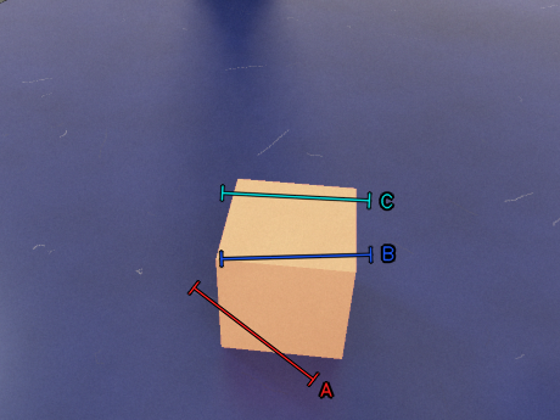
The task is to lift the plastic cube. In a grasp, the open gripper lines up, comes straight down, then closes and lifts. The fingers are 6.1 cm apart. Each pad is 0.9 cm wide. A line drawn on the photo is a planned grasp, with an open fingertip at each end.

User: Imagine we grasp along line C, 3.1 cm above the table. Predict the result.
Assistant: The fingers miss it, and close on air.
